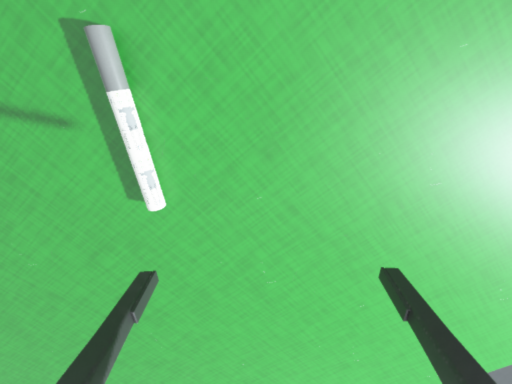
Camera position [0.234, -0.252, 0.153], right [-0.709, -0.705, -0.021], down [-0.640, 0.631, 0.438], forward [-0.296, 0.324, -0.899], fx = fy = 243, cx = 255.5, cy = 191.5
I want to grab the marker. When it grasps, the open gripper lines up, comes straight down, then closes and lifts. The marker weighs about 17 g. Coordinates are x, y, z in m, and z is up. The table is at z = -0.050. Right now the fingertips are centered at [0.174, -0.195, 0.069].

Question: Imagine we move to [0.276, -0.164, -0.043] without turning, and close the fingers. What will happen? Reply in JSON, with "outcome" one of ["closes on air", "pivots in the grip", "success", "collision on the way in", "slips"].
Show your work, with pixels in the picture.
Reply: Open fingertips: [83, 122] and [209, 117]
Their height above the table: 0.007 m
Way in: clear.
The fingers overlap it by 0.009 m from their tips.
Width at the pads: 0.015 m
Once gripped, the pads press on it head-on.
Weight: about 17 g
Center of mass: [131, 130], 0.008 m horizontally from the middle of where it's gripped
The pads can hold that.
Answer: {"outcome": "success"}
